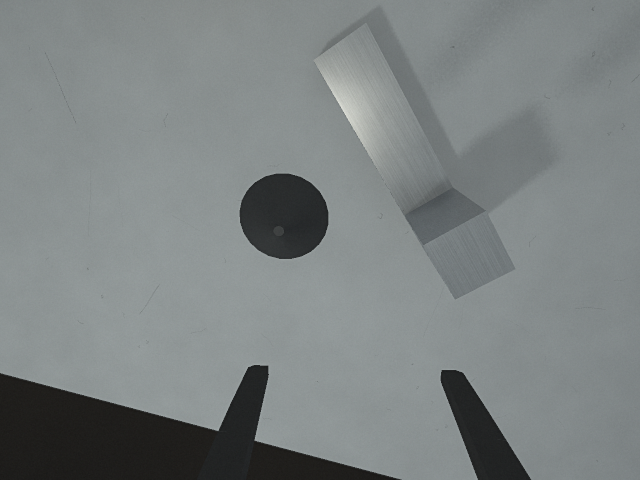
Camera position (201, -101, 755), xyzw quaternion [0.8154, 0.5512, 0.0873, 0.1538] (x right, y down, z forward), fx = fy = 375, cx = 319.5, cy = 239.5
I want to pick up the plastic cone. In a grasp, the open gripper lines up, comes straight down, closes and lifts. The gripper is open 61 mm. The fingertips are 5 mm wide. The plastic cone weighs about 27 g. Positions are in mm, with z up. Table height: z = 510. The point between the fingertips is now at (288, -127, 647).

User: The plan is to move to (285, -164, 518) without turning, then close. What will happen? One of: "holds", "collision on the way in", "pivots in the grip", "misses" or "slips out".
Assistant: misses

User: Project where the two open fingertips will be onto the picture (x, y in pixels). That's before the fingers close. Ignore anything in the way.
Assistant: (247, 256) and (335, 258)

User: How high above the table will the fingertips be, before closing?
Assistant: 8 mm
